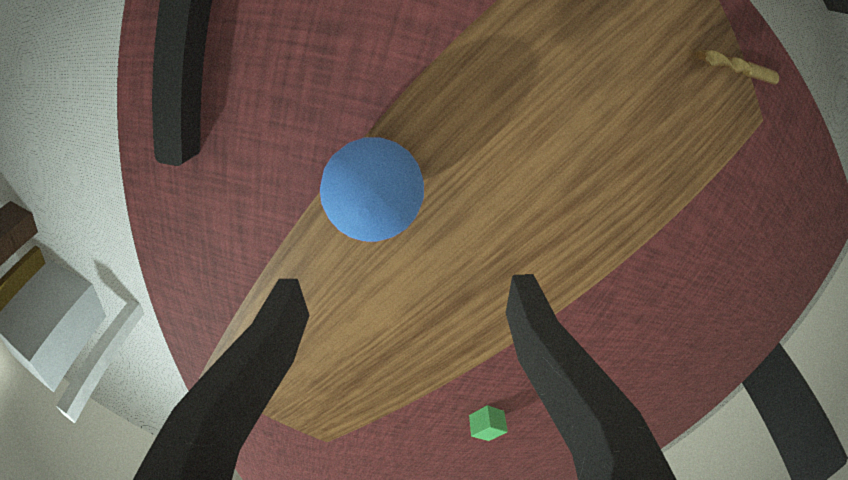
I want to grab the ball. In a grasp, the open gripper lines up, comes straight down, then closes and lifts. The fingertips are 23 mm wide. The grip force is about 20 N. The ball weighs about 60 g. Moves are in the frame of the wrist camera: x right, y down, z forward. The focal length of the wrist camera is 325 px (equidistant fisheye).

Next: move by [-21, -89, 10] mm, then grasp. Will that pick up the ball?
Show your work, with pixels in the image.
Open fingertips: [278, 115] and [456, 103]
Their height above the table: 36 mm
Way in: clear.
Between the pads: nothing. They close 8 mm to the side of it.
Answer: No

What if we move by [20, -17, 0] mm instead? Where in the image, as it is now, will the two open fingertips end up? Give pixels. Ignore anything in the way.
[345, 262] and [551, 256]

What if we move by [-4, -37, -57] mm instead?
[222, 201] and [550, 189]

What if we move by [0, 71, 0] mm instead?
[317, 434] and [499, 435]

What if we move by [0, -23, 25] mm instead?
[320, 246] and [496, 242]

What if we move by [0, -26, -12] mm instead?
[292, 238] and [517, 233]

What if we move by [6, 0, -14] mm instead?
[304, 304] and [530, 300]

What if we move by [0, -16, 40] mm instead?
[328, 258] and [490, 254]

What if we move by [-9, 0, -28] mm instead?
[256, 309] and [503, 309]
